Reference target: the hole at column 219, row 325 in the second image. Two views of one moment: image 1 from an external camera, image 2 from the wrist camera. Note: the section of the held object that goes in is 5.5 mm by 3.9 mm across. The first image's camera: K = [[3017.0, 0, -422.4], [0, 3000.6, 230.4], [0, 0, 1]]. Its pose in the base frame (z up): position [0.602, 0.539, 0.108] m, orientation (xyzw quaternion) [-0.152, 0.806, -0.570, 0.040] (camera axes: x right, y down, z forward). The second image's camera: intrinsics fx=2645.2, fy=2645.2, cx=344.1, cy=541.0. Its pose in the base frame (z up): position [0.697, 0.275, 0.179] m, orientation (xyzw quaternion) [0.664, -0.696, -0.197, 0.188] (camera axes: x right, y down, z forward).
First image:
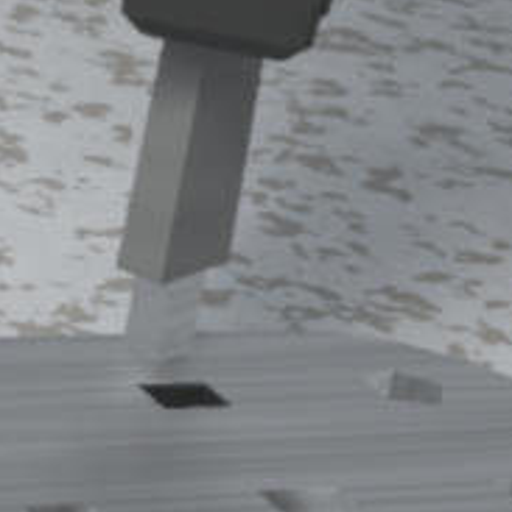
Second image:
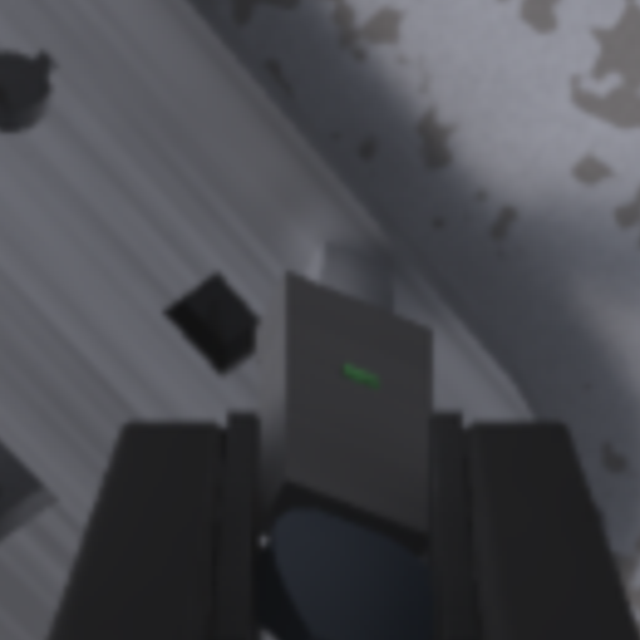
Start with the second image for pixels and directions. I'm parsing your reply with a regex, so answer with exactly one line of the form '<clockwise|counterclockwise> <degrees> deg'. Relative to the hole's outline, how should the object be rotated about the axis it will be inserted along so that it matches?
clockwise 27 deg

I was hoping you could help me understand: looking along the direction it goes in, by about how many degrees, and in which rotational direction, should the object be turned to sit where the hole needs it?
27° clockwise

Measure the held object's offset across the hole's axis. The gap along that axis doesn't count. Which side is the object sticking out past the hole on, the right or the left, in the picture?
right

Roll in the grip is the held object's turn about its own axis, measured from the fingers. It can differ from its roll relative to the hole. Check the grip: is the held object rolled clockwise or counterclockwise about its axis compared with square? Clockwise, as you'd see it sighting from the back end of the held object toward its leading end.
clockwise

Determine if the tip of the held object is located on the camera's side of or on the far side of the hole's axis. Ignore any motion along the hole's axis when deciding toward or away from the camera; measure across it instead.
camera's side

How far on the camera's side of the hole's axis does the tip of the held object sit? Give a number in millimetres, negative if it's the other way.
4.5
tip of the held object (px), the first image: x=156, y=349
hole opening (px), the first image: x=184, y=395
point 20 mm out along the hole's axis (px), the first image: x=226, y=182
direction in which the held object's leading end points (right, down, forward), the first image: [-0.11, 0.93, 0.35]
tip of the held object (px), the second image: x=345, y=275
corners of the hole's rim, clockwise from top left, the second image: x=167, y=312, x=217, y=276, x=272, y=337, x=222, y=372
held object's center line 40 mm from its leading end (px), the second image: x=345, y=575
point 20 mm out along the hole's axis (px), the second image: x=207, y=463
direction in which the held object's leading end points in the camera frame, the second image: [0.00, -0.52, 0.85]
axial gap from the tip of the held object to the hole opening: 0.1 mm
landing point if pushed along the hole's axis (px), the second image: x=345, y=274
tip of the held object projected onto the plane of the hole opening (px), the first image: x=155, y=351

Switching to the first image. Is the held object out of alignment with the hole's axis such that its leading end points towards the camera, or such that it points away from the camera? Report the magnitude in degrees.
0°
